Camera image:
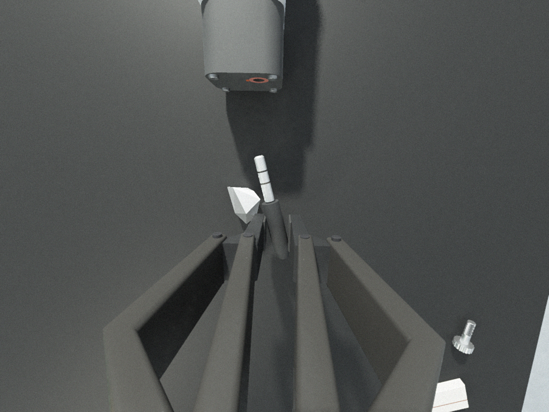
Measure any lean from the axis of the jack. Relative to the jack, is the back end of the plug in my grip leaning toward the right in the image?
Yes
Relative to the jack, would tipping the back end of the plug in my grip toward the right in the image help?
No
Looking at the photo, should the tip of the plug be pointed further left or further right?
It should be pointed further right.
